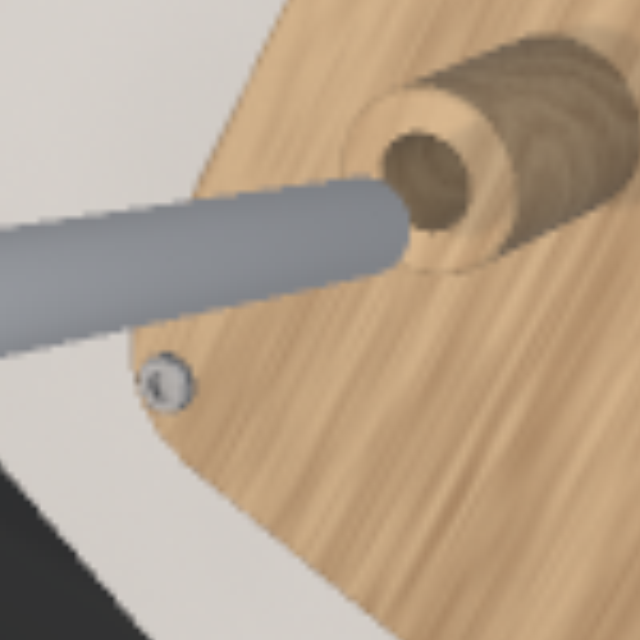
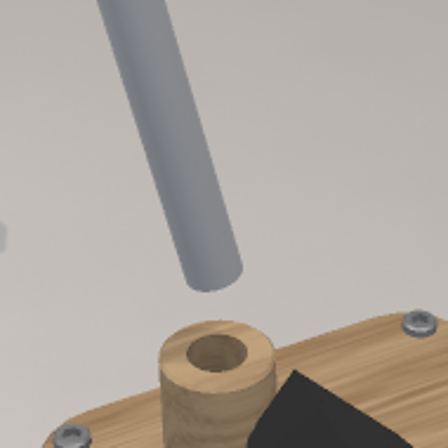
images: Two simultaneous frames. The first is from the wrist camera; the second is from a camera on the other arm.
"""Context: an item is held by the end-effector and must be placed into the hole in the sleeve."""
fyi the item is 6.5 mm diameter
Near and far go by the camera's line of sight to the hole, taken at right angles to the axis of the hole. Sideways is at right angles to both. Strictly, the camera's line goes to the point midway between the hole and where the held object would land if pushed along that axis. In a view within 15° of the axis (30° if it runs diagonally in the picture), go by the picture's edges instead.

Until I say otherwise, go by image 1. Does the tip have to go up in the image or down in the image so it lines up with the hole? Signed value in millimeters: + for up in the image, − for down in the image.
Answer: 1
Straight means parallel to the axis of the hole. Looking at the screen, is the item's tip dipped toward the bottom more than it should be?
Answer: Yes
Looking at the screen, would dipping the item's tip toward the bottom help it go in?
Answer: No
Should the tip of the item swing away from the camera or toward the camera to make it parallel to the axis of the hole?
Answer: Toward
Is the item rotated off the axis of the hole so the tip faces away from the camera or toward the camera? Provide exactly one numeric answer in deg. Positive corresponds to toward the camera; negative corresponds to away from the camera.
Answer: -11.4
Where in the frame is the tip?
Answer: (363, 225)
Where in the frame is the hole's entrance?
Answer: (424, 182)
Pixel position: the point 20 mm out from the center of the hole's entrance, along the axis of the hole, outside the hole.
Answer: (285, 244)
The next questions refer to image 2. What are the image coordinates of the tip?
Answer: (214, 272)
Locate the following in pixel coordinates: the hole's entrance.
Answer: (217, 353)
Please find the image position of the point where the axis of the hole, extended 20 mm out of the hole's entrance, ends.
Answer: (211, 202)
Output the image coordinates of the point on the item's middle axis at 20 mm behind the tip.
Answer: (168, 124)
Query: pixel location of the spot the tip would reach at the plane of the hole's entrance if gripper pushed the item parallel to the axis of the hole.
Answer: (216, 347)
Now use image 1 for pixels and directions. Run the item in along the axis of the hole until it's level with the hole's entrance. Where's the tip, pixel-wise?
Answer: (433, 194)
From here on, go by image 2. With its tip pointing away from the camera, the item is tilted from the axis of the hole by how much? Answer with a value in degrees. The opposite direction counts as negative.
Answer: 3.0
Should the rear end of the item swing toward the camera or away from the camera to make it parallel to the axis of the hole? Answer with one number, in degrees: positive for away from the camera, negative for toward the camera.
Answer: 3.0
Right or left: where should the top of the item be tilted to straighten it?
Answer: right
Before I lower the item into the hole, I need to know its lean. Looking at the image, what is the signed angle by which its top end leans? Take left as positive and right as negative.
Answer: 12.0°
